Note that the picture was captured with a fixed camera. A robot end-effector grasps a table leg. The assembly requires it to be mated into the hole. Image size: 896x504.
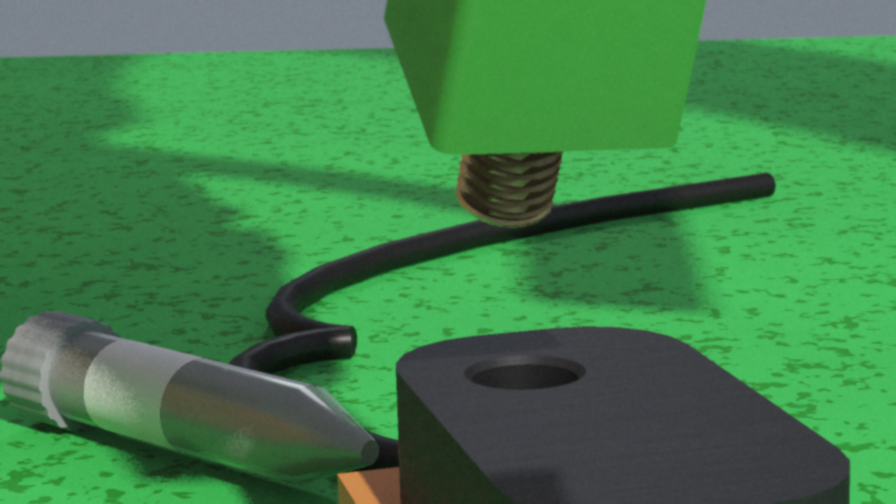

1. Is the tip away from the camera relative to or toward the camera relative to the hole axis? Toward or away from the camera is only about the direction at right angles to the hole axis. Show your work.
Tip at (503, 198), hole at (524, 372)
Gap along the axis ≈ 19.1 mm
Pushed straight in, it lands at (508, 384)
Its miss has a component of 12.5 px toward the camera
Scale that way ≈ 2.79 px/mm
Offset = 12.5 / 2.79 = 4.5 mm
Answer: toward
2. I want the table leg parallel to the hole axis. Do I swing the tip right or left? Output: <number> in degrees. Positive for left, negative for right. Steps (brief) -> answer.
Tip at (503, 198)
10 mm back along its center line: (519, 116)
If it were straight, that would be at (501, 98)
The difference has a component of 17.7 px right
At about 10.37 px/mm, that's 17.7 / 10.37 = 1.7 mm
Its tail end leans asin(1.7 / 10) = 10° that way, so its tip points left
Answer: -10
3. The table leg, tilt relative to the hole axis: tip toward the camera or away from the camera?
away
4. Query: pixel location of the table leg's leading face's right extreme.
(551, 204)
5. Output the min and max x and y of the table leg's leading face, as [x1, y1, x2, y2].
[455, 169, 551, 229]
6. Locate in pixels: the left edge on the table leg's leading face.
(455, 193)
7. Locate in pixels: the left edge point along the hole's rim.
(471, 373)
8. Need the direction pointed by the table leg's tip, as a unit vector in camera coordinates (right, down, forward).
[-0.13, 0.77, 0.62]
